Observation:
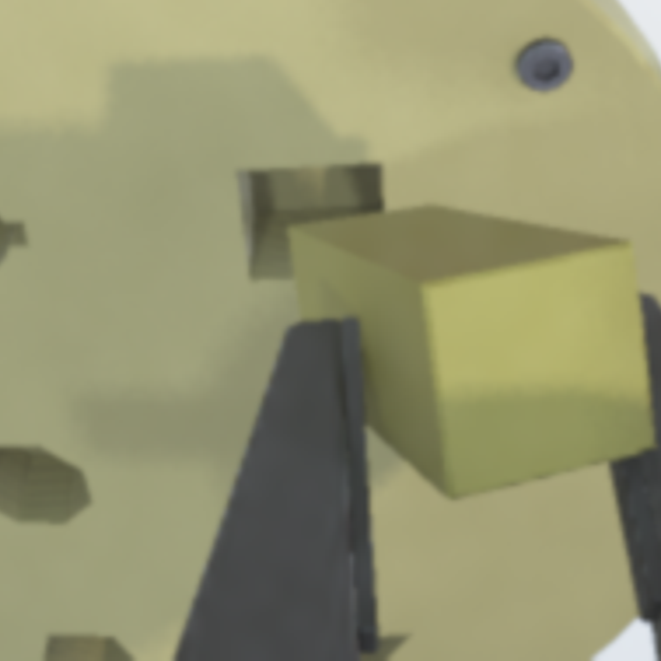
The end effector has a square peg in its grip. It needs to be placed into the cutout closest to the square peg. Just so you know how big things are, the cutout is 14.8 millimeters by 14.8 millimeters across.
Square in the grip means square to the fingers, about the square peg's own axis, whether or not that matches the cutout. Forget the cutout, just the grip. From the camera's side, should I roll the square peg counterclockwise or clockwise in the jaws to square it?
clockwise
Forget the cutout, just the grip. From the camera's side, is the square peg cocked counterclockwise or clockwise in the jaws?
counterclockwise
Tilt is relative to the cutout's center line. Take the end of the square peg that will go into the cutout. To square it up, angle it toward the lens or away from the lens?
Toward the lens
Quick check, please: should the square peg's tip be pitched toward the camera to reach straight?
Yes
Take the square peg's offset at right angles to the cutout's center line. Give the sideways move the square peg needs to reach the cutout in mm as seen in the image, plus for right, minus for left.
-5.1 mm
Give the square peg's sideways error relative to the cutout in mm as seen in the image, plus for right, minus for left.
+5.1 mm
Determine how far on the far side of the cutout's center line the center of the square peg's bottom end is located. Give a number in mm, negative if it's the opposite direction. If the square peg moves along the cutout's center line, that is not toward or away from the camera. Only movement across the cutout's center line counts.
-5.7
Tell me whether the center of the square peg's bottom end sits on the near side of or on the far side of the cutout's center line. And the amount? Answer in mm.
5.7 mm to the near side
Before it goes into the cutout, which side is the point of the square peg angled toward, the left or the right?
It's angled toward the left.
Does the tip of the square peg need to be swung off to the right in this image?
Yes.
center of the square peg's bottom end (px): (369, 286)
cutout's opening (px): (313, 223)
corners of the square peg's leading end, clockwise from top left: (287, 225), (430, 203), (448, 344), (306, 369)
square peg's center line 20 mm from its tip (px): (435, 319)
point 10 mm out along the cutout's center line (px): (314, 285)
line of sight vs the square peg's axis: 16°
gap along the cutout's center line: 17.2 mm
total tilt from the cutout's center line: 34°
